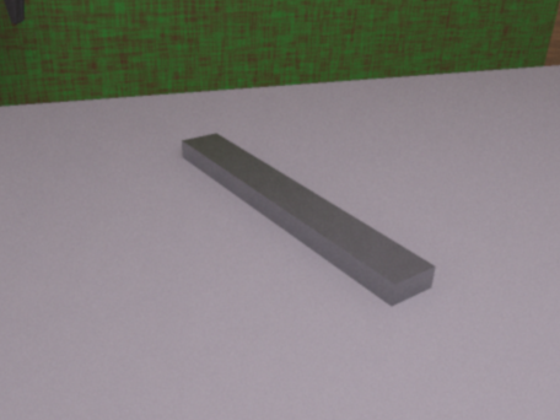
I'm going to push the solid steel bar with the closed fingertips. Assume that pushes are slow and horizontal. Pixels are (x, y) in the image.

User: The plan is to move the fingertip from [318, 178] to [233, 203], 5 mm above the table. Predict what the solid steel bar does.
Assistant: It slides, and turns counterclockwise by about 25° (seen from above).
